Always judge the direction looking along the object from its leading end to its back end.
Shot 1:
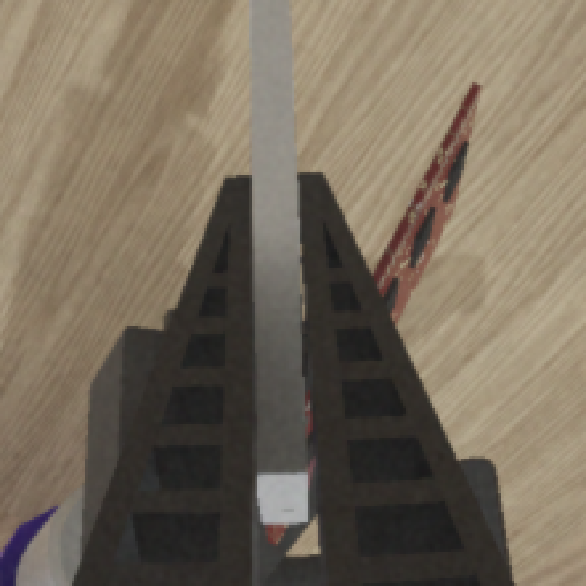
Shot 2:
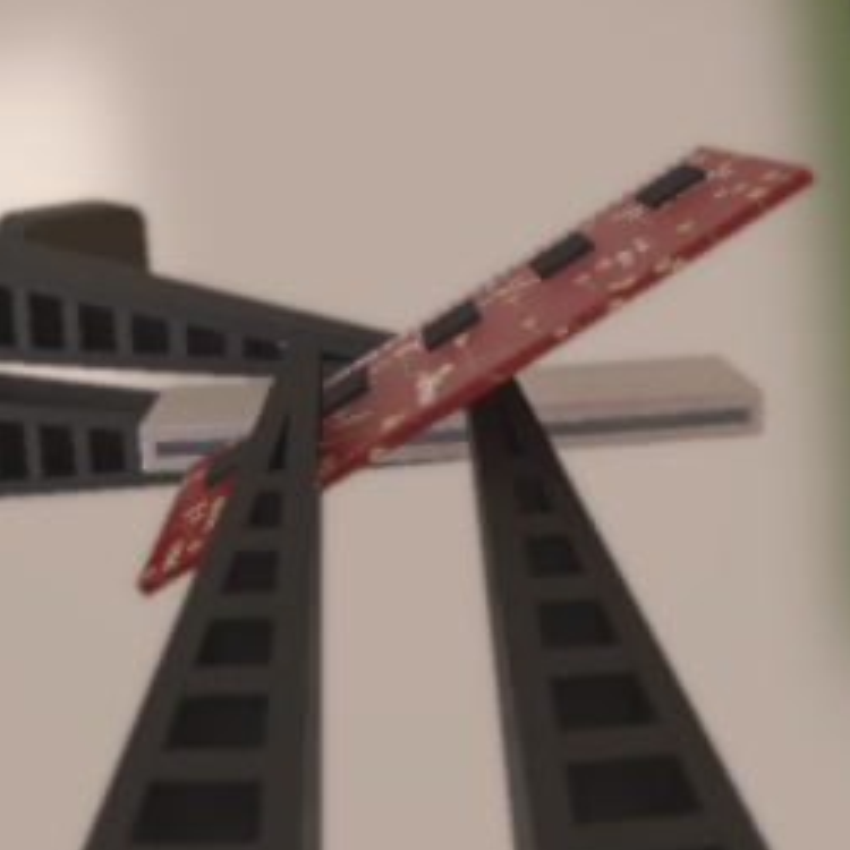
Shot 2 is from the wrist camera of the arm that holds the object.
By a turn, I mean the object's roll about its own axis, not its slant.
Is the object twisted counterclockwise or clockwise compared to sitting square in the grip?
clockwise
